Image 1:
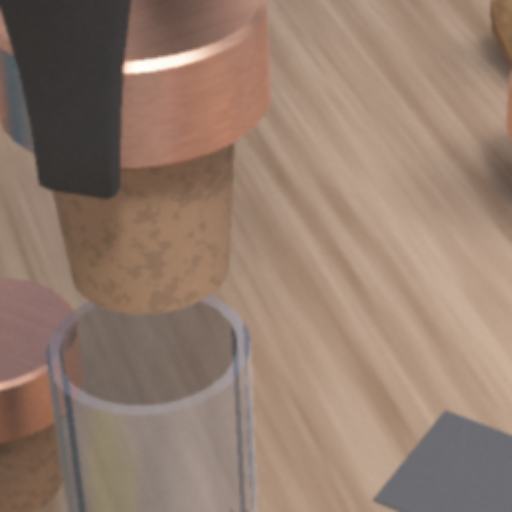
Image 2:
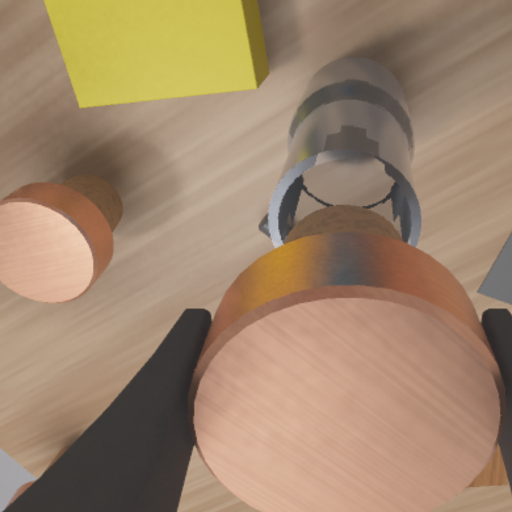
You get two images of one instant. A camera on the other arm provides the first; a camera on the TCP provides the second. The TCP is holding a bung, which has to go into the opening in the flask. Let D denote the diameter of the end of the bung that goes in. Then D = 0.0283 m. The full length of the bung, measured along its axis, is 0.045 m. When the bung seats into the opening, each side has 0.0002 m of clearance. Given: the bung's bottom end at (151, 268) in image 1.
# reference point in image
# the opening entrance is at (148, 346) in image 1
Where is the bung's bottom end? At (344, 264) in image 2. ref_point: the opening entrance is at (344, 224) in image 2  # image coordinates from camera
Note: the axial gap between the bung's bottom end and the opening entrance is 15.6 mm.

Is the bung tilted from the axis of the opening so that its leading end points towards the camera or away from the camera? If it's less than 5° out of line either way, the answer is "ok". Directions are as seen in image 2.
ok
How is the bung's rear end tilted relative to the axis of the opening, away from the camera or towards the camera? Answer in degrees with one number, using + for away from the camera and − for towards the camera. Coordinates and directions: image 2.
-1
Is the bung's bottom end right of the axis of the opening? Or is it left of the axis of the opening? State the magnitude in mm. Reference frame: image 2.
right, 0.5 mm
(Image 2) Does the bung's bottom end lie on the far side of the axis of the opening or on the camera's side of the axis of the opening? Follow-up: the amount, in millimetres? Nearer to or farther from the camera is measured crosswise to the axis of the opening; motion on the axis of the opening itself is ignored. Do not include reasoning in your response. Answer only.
far side, 1.4 mm
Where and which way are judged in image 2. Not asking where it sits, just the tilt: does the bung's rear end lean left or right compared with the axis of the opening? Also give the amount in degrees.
right, 2°
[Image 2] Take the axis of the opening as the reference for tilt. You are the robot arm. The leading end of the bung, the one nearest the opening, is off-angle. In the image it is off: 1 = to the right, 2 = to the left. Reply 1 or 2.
2
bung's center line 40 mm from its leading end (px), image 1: (129, 36)
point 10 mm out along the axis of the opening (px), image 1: (144, 297)
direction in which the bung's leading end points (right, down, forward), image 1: [0.02, 0.84, 0.55]
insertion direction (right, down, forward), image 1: [0.00, 0.81, 0.58]
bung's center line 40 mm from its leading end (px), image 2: (346, 401)
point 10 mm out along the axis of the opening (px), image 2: (342, 245)
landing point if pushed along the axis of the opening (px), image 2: (346, 230)
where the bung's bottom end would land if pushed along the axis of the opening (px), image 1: (157, 346)
